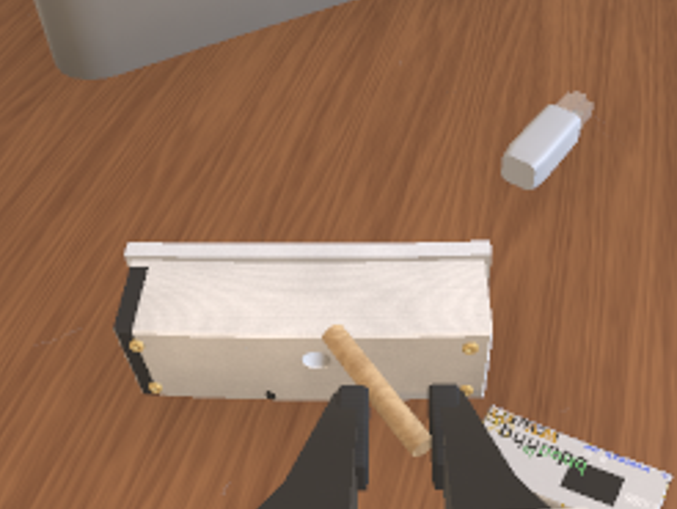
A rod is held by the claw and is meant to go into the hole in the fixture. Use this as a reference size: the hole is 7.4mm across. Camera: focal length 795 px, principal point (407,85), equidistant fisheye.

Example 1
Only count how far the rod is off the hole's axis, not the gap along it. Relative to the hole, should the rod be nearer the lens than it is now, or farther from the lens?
Farther

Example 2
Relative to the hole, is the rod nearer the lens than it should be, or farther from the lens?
Nearer

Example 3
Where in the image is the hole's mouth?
(316,360)

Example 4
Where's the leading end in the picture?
(332,333)

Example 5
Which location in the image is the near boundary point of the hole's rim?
(317,352)

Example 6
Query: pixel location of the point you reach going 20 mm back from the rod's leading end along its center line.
(378,392)

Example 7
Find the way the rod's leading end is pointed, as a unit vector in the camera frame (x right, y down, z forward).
[-0.57, -0.49, 0.66]

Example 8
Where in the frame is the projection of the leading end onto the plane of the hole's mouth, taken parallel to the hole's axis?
(333,319)
